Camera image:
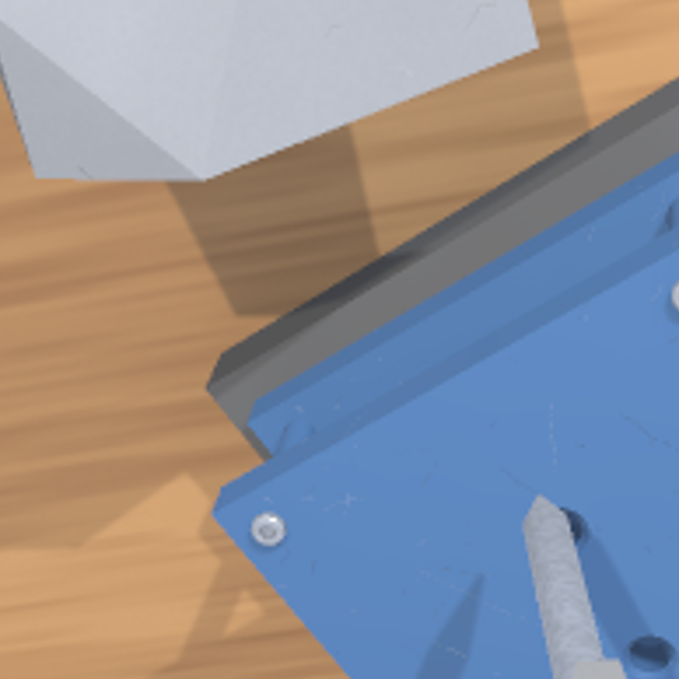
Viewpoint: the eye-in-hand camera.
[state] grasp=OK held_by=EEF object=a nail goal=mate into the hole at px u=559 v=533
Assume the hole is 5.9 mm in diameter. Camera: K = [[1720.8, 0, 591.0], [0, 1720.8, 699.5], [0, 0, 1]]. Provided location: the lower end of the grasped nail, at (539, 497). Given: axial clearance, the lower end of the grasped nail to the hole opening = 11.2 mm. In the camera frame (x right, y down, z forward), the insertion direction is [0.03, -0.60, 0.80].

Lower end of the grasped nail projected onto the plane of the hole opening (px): (543, 453)

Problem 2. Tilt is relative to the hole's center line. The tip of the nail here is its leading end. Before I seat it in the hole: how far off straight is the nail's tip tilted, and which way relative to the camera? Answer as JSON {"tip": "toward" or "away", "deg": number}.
{"tip": "away", "deg": 6}

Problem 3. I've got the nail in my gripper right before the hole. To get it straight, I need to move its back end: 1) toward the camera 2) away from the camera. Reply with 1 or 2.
2
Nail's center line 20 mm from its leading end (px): (556, 572)

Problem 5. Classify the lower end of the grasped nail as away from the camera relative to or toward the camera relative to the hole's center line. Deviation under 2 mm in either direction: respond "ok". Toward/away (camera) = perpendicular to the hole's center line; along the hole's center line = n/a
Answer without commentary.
Toward

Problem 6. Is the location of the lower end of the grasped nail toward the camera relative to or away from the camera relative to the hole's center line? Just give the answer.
Toward

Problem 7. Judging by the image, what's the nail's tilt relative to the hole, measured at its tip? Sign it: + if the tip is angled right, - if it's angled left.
-8°

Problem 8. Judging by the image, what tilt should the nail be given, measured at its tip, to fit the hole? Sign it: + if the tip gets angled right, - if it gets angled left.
8°
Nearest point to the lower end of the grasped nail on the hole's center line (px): (556, 579)
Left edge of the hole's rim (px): (537, 531)
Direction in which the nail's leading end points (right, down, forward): [-0.12, -0.52, 0.84]
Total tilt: 10 deg
